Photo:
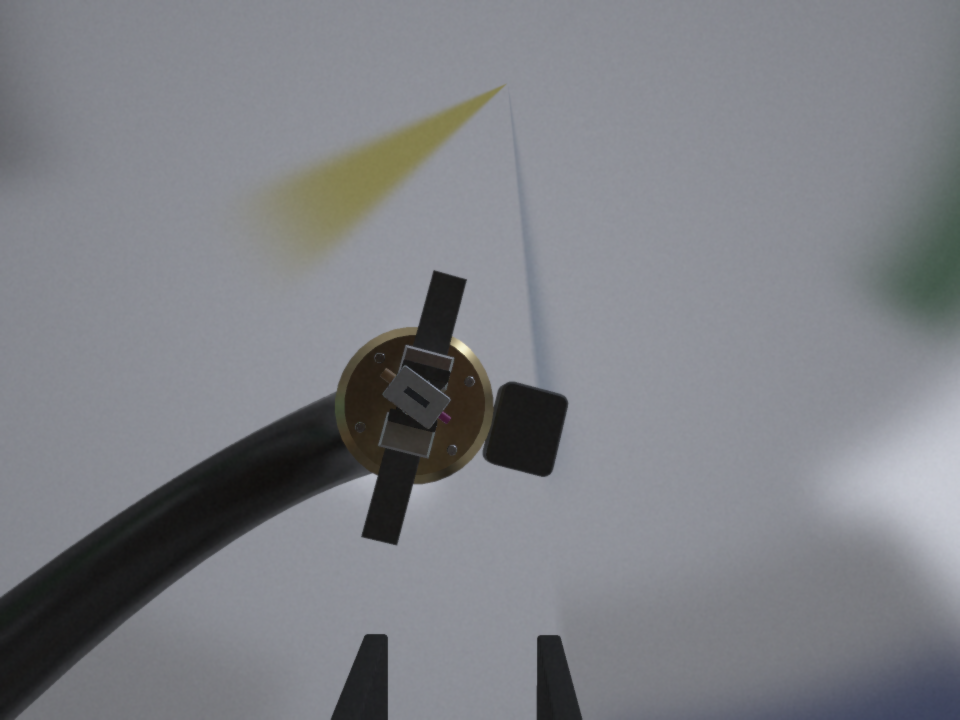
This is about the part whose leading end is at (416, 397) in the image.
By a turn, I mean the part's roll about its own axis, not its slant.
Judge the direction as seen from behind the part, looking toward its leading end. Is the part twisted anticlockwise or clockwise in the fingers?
Anticlockwise
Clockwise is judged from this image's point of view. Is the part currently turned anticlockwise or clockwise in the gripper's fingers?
Clockwise
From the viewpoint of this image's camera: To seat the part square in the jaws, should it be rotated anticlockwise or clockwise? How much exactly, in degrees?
Anticlockwise, 22 deg
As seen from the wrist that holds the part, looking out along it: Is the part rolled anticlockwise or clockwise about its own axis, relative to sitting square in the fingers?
Anticlockwise
